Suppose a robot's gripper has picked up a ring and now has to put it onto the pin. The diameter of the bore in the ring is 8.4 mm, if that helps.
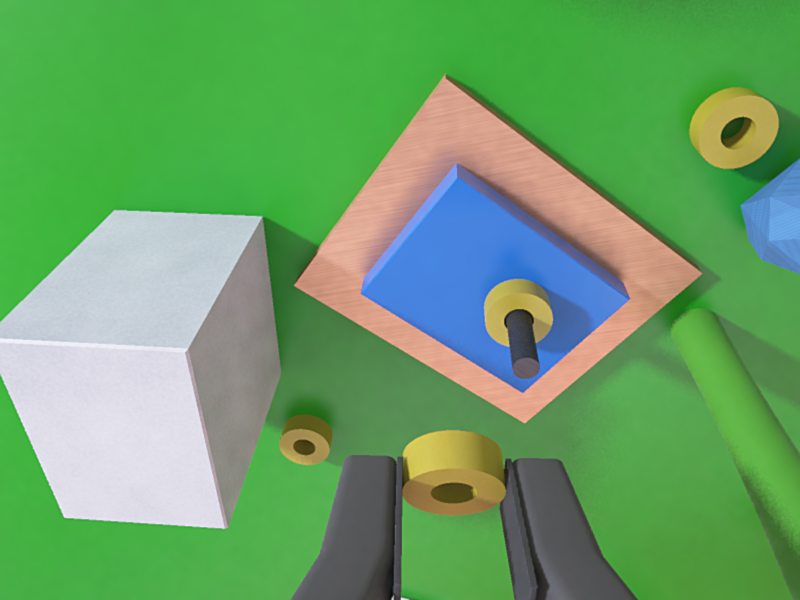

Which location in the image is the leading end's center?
(452, 455)
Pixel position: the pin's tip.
(526, 368)
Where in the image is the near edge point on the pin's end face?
(525, 357)
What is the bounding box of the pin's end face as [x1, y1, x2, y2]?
[512, 357, 540, 379]
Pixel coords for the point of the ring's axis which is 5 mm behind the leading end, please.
(453, 479)
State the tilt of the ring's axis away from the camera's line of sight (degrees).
61°
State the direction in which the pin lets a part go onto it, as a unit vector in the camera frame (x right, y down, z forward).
[0.07, -0.55, 0.83]
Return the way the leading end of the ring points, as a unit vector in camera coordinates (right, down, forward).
[0.02, -0.73, 0.68]
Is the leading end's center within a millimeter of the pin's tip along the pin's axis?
no
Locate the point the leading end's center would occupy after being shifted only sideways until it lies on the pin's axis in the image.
(546, 502)
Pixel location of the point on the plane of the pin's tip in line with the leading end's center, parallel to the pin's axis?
(452, 326)
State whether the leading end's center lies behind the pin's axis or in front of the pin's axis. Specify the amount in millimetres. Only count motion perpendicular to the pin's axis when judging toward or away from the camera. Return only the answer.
in front, 15 mm
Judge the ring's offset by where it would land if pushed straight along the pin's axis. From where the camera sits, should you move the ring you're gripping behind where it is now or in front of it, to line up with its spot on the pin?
Behind
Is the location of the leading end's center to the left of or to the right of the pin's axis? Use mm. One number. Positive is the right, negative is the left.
-17
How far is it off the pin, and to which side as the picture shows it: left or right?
17 mm to the left
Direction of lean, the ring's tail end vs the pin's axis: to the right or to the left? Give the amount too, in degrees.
right, 1°
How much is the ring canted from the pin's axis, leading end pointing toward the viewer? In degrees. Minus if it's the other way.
14
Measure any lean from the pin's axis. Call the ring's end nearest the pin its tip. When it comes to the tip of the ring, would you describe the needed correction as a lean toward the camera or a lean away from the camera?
Away
